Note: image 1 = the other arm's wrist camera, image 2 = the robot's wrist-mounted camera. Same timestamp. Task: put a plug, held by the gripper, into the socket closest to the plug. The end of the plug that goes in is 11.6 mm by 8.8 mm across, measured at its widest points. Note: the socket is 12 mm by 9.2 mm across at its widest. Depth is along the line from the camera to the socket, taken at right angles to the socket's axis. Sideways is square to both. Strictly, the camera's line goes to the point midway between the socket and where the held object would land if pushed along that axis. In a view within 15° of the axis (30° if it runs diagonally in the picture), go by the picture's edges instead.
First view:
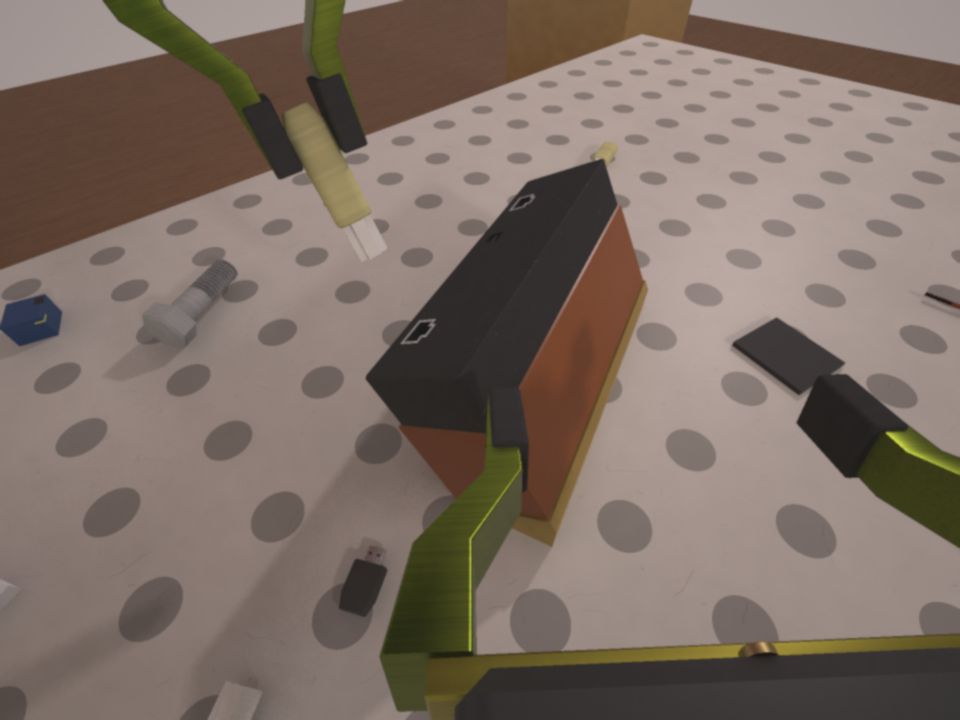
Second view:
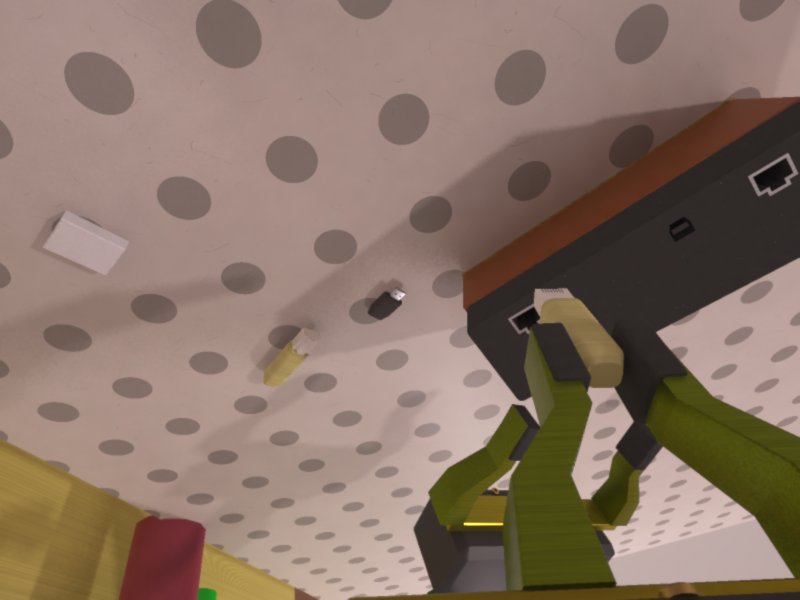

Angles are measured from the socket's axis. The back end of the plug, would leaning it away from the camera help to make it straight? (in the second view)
No
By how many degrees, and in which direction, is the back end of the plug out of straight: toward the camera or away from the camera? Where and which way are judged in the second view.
2°, away from the camera
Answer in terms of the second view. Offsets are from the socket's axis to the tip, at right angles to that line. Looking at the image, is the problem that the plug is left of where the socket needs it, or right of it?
It's right of it.
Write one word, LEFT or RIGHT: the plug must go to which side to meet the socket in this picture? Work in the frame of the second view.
LEFT
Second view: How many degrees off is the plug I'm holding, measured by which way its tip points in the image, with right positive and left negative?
-4°
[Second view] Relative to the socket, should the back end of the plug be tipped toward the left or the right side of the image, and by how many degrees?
Toward the left side, 4 degrees
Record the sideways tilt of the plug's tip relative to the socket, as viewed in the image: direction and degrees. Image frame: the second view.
Left, 4°
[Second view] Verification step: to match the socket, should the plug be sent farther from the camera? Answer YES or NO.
YES
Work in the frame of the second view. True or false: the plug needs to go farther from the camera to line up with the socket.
True
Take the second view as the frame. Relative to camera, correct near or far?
Far
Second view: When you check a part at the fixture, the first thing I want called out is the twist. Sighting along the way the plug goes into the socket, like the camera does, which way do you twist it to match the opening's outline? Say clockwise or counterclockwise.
counterclockwise
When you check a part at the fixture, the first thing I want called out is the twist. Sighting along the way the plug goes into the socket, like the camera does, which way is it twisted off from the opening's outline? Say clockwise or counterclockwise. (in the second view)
clockwise
